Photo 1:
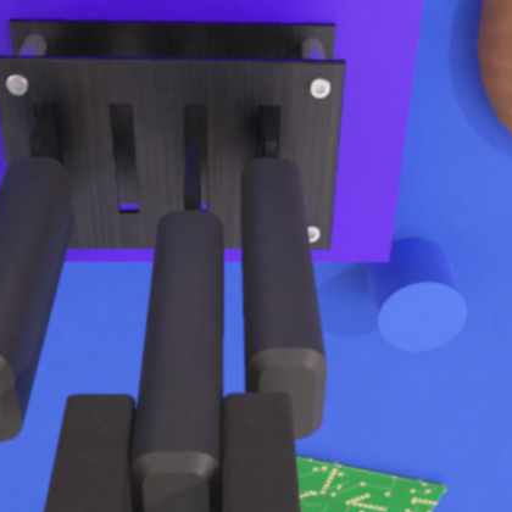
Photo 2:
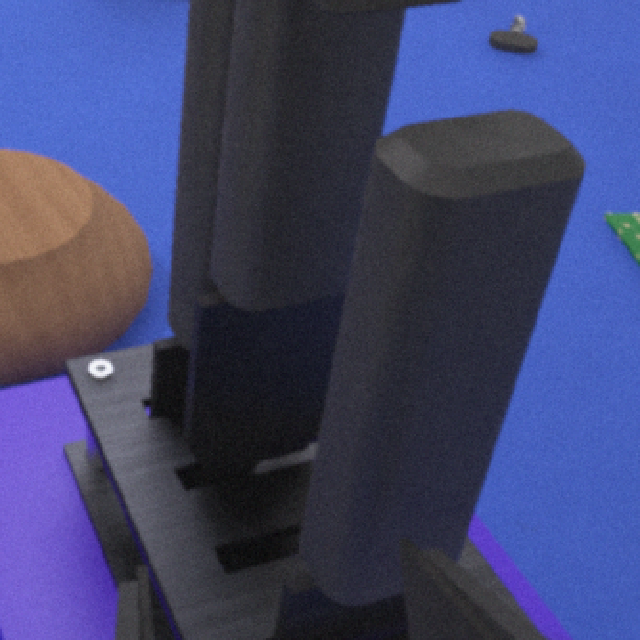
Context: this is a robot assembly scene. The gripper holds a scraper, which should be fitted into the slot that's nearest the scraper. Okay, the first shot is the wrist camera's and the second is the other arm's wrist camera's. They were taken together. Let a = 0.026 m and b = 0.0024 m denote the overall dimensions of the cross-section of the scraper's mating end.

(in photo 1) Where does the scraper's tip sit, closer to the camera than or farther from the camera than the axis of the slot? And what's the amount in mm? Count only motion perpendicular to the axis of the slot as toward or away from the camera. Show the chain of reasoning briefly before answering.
Photo 1: tip at x=196, y=159, slot at x=196, y=162
Photo 2: tip at x=255, y=460, slot at x=259, y=459
Let g be the gap along the axis, d the offset away from photo 1's camera, and s the offset to the right in photo 1
s ≈ -0.1 mm
In photo 1 it looks -0.6 mm out along the axis: 0.48 g + 0.88 d = -0.6
In photo 2 it looks -0.2 mm out along the axis: 0.69 g + 0.33 d + 0.65 s = -0.2
Solving: g = 0.2 mm, d = -0.8 mm
=> 0.8 mm closer
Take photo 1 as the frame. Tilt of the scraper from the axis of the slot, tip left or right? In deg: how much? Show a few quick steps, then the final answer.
Tip at x=196, y=159
50 mm back along its center line: x=189, y=288
If it were straight, that would be at x=189, y=288
The difference has a component of 0.1 px left
At about 5.41 px/mm, that's 0.1 / 5.41 = 0.0 mm
Its back end leans asin(0.0 / 50) = 0° that way
=> 0°
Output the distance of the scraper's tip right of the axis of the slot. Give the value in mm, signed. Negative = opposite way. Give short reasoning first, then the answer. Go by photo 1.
Tip at x=196, y=159, slot at x=196, y=162
Gap along the axis ≈ 0.2 mm
Pushed straight in, it lands at x=196, y=158
Its miss has a component of 0.2 px left
Scale that way ≈ 4.34 px/mm
Offset = 0.2 / 4.34 = 0.0 mm
=> 0.0
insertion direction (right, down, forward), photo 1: [-0.04, -0.60, 0.80]
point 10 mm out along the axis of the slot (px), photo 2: x=266, y=416
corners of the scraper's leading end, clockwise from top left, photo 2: x=205, y=469, x=301, y=445, x=304, y=451, x=207, y=475
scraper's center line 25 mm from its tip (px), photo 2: x=271, y=346
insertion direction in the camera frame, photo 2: [-0.04, 0.84, 0.55]
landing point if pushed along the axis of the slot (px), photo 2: x=255, y=460
